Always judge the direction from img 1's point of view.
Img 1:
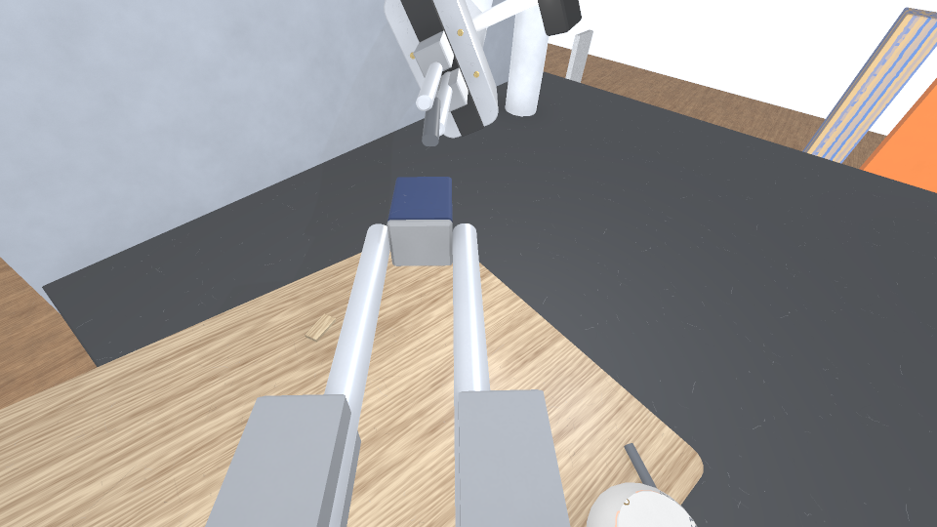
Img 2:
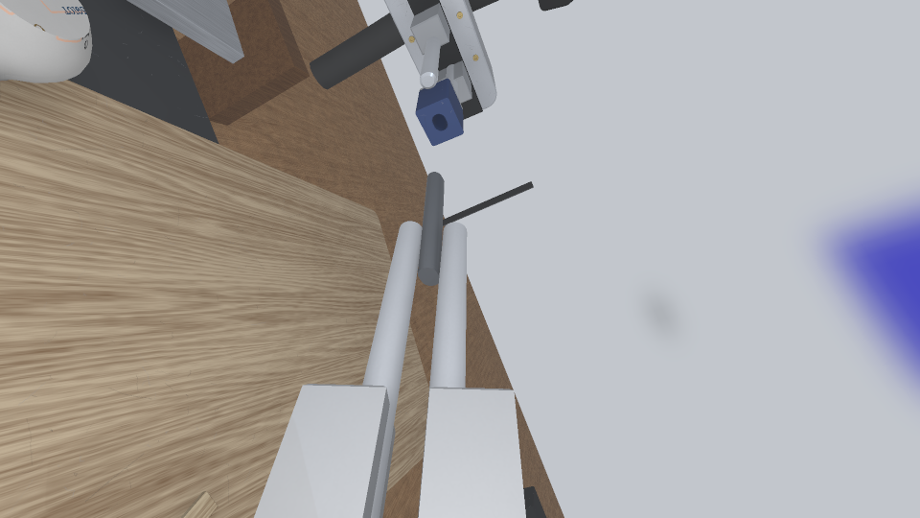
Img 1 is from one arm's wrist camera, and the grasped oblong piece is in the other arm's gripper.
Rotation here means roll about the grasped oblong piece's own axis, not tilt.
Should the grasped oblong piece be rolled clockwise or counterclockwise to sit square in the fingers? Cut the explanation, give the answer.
Counterclockwise
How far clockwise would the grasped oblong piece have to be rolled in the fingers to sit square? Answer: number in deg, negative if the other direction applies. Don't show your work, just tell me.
-24.1
